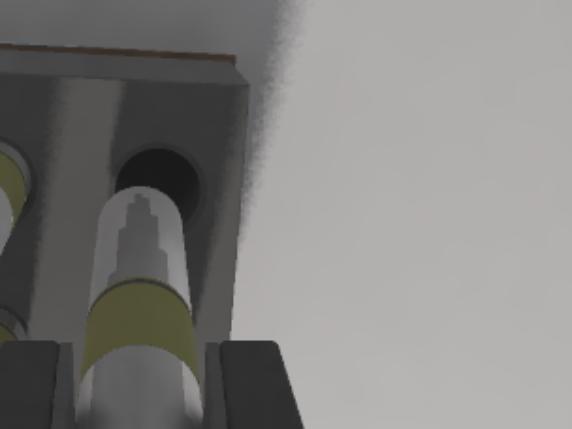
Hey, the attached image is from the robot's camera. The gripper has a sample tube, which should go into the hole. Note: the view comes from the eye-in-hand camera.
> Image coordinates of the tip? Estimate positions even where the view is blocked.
x=140, y=225

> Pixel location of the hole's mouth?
x=157, y=192

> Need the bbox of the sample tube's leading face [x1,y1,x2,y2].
[102, 189, 177, 261]

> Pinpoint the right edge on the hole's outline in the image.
x=200, y=192

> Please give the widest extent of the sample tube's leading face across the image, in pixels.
75 px

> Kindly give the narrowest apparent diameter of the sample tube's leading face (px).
72 px

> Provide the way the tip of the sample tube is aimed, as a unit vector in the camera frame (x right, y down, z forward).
[0.00, -0.40, 0.92]

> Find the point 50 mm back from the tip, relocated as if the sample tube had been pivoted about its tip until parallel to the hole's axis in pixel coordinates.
x=140, y=308

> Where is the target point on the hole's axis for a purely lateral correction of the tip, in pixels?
x=158, y=197

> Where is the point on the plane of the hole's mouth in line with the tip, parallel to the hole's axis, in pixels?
x=140, y=220

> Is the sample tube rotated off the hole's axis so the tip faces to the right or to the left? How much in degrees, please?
0°

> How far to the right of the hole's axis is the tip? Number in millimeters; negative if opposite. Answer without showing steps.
-3

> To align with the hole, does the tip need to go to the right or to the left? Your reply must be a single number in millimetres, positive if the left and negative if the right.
-3

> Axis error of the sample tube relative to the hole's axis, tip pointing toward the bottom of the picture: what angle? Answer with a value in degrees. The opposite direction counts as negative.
-4

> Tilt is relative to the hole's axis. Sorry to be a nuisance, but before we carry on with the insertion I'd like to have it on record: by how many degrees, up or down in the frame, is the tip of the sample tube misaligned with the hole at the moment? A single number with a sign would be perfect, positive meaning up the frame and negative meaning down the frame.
+4°

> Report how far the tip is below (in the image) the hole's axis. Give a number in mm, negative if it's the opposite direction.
4

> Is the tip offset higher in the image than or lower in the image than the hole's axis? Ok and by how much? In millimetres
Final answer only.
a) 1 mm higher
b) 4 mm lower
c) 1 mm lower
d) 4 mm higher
b
